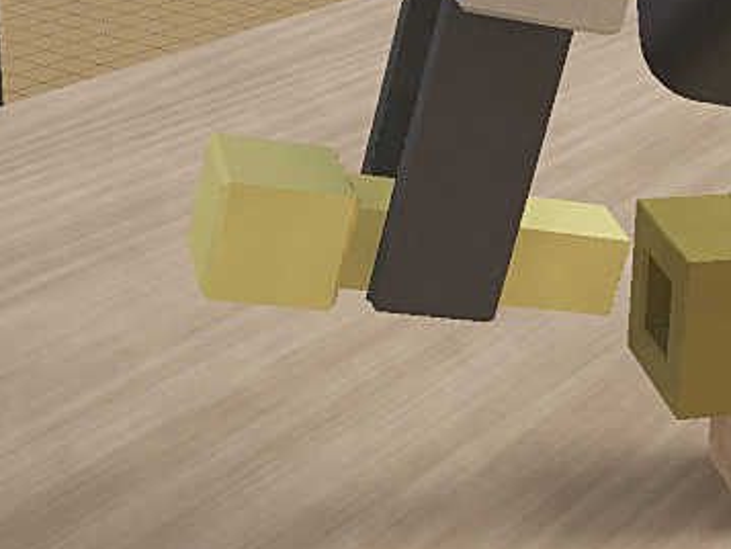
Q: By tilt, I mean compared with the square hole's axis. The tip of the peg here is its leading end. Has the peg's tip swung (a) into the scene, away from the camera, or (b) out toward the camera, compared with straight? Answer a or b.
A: a

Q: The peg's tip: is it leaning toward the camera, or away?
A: away

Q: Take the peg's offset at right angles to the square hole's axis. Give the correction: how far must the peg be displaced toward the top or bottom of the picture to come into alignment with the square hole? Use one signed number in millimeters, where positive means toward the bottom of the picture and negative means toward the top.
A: +7.9 mm

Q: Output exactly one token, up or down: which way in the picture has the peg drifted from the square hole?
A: up

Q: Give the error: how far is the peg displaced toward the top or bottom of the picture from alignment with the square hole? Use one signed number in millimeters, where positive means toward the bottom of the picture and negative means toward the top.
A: -7.9 mm

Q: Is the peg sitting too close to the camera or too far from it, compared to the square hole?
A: Too close

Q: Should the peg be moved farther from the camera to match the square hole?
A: Yes

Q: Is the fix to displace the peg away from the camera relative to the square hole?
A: Yes

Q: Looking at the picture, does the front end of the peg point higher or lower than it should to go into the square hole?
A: lower

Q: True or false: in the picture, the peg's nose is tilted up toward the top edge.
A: False

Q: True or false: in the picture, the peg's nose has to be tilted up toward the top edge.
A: True
